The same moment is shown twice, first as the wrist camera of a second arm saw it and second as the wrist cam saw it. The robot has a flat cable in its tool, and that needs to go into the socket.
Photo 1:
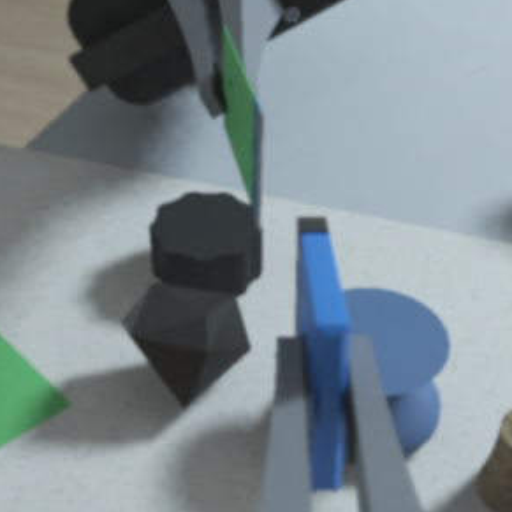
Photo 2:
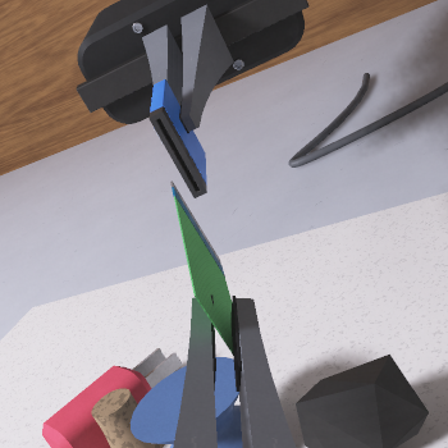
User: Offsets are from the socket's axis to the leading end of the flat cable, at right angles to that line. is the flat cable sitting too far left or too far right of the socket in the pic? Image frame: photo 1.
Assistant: too far left
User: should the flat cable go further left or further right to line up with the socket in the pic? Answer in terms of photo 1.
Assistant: further right
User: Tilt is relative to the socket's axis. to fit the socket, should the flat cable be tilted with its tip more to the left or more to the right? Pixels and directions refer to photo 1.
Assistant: left
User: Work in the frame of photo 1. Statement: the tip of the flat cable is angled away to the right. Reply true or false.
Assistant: true
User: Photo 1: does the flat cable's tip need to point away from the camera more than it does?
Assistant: no
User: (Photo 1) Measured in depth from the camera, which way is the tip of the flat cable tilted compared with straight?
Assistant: Away from the camera
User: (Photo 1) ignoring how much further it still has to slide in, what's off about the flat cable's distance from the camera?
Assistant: it's too close
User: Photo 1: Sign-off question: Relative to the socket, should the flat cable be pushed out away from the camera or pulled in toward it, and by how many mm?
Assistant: Out away from the camera, 0.8 mm
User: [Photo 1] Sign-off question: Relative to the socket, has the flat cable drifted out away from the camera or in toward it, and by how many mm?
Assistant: In toward the camera, 0.8 mm
